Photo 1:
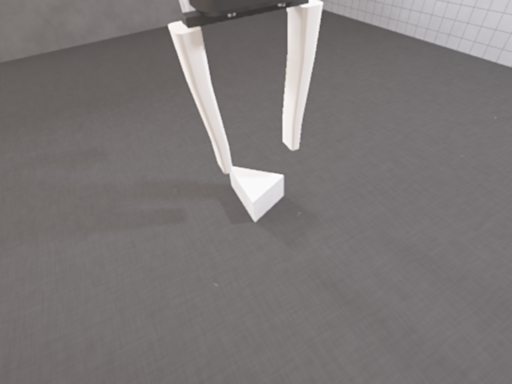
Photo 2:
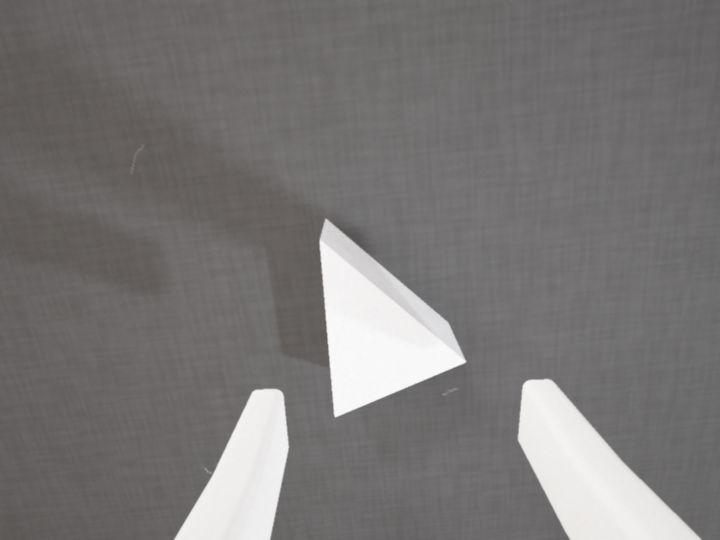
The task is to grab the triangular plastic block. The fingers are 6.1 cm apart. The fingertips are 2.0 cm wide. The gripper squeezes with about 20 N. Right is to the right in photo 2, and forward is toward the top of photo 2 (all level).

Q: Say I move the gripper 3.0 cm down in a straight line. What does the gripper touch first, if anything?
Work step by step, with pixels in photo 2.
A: Path of the gripper's tip: (403, 417) to (393, 360)
Height above the table: 6.4 cm to 3.5 cm
Nothing is in the way.
Answer: Nothing
